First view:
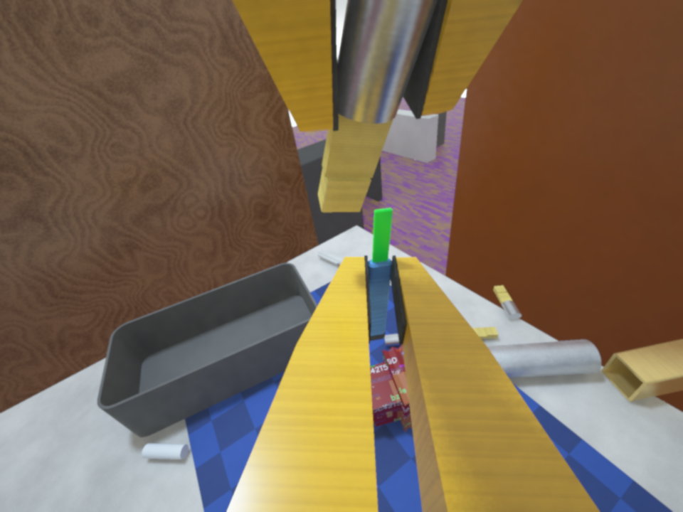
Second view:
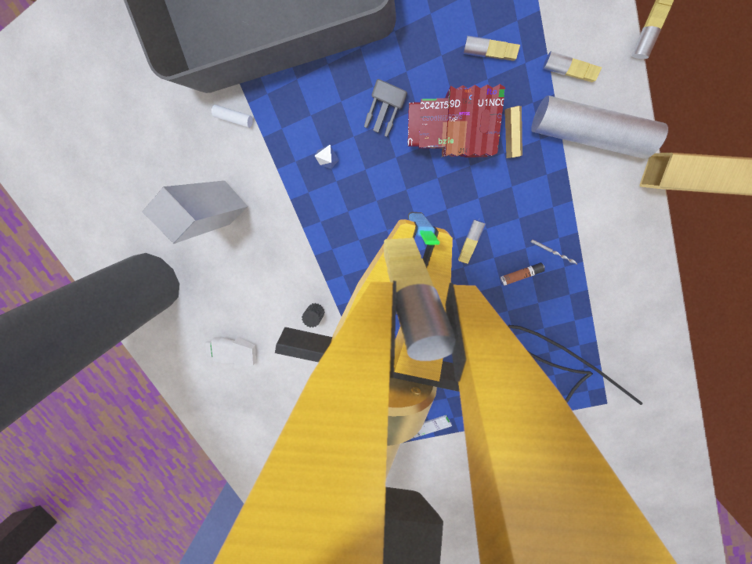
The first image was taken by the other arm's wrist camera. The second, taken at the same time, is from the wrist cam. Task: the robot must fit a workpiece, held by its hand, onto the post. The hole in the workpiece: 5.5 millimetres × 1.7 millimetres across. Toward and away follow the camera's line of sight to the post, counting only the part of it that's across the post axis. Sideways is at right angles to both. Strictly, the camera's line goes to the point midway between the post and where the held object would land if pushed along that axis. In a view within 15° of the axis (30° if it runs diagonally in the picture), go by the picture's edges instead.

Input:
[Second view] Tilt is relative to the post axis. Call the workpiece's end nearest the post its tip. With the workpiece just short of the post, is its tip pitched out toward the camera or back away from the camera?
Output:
Out toward the camera
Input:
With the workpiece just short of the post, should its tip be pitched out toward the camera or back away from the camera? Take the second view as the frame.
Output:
Back away from the camera
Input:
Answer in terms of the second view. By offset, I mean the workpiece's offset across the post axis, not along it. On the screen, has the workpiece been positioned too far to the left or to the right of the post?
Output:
It has been positioned too far to the left.
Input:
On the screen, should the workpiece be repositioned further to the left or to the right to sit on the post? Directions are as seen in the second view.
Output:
It should be repositioned further to the right.
